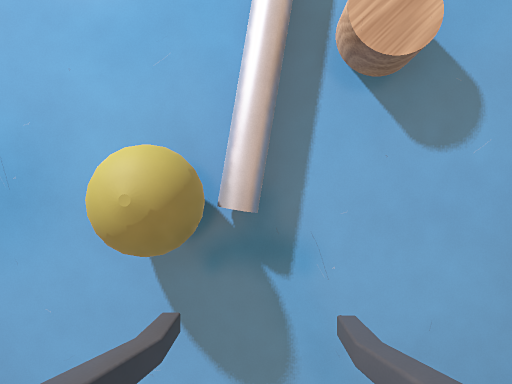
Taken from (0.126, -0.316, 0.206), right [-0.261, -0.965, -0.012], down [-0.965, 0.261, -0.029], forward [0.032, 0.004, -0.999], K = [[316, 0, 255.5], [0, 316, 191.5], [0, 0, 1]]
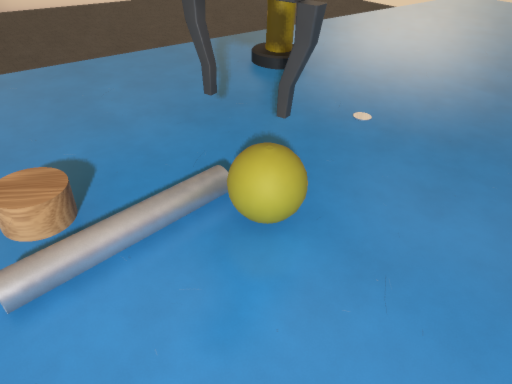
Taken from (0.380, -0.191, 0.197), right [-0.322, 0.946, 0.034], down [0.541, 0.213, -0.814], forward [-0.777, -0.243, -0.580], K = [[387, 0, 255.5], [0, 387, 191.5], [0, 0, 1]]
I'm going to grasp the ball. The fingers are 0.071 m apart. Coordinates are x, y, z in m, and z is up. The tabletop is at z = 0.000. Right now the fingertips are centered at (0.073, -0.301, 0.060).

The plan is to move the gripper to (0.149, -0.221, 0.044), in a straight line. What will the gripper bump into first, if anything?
The ball

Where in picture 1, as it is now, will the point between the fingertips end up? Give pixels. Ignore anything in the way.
(71, 207)
